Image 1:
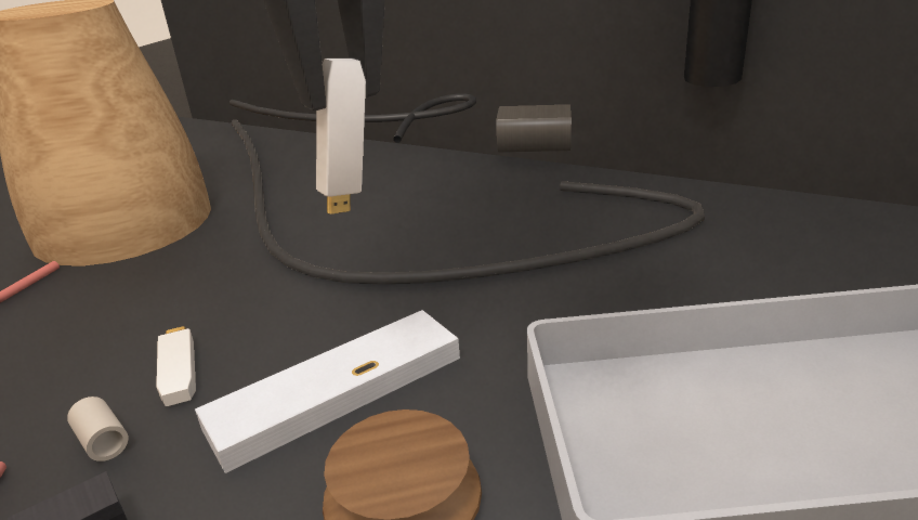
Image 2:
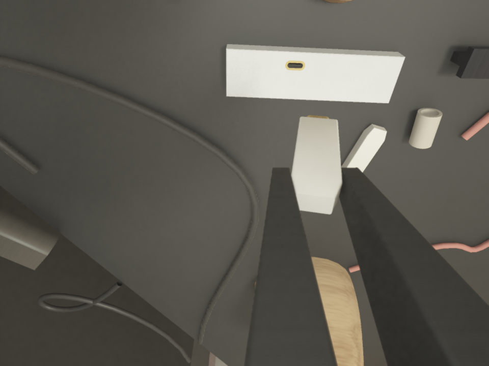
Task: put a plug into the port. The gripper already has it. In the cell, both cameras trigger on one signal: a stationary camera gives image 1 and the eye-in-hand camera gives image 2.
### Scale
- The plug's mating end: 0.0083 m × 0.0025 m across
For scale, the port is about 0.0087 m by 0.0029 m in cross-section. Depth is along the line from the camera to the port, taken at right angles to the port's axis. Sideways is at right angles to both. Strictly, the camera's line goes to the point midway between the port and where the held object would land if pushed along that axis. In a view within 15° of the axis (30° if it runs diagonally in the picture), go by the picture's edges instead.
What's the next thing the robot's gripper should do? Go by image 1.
Swing the plug's back end 10.3° left and 4.9° toward the camera, pivoting on its tip. Roll it 2.8° clockwise, as seen from its back end. Move the plug 0.7 mm away from the camera. Then push it straight in.
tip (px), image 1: x=338, y=211
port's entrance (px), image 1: x=365, y=368
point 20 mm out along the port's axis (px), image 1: x=357, y=324
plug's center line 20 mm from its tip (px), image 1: x=339, y=152
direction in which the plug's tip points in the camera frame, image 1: [-0.09, 0.92, 0.38]
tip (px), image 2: x=317, y=118
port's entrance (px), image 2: x=295, y=65
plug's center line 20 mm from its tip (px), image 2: x=316, y=145
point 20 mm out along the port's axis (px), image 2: x=300, y=78
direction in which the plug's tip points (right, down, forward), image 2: [0.21, -0.61, 0.76]
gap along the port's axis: 66.1 mm
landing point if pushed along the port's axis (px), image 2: x=295, y=64
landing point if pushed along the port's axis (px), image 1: x=365, y=369
